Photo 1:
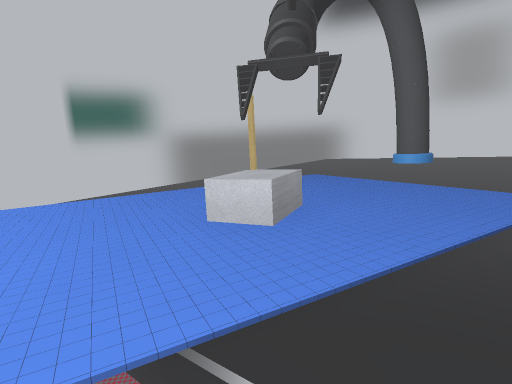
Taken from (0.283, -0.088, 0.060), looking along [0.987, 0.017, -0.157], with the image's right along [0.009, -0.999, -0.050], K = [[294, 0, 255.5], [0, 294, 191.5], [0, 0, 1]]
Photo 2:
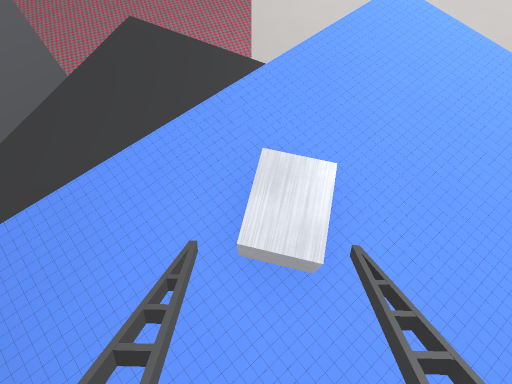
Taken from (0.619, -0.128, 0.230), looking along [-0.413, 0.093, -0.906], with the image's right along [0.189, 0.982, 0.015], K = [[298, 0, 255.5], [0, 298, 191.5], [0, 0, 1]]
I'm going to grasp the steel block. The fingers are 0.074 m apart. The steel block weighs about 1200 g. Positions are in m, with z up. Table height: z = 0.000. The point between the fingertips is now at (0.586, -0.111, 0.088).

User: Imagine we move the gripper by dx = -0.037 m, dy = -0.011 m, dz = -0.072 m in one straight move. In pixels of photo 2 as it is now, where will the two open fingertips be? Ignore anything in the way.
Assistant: (192, 226) and (291, 228)

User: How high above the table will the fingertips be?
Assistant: 0.016 m

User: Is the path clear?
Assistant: No

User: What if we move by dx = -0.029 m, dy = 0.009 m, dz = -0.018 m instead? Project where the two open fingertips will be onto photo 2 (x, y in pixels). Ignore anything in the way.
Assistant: (213, 204) and (340, 207)

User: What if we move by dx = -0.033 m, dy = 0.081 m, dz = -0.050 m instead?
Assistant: (319, 198) and (423, 201)
